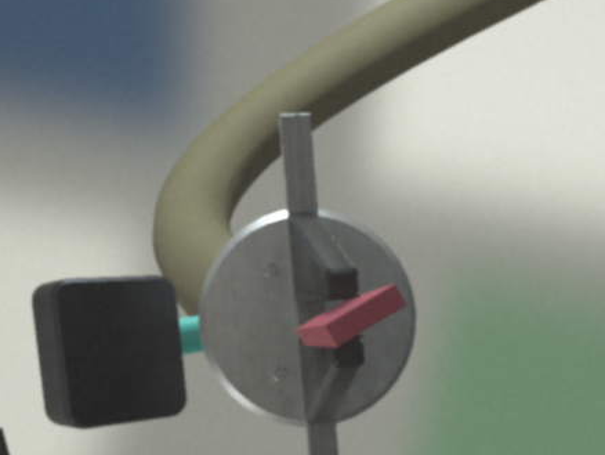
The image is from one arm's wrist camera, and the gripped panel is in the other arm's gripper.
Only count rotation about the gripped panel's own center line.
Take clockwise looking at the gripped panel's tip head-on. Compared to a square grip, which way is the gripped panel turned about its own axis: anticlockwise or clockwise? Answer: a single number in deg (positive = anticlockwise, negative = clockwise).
26
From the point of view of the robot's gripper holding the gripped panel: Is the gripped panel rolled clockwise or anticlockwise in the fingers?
Clockwise
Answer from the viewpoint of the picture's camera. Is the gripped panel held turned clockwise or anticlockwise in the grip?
Anticlockwise
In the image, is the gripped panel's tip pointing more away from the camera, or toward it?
Toward
